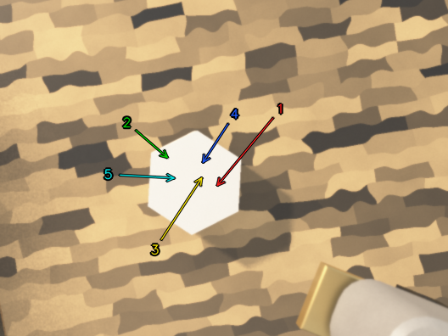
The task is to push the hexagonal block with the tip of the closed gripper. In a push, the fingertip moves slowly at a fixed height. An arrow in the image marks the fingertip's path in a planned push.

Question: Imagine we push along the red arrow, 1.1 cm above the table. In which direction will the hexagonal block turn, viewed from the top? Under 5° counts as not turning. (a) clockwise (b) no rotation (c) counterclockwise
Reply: a
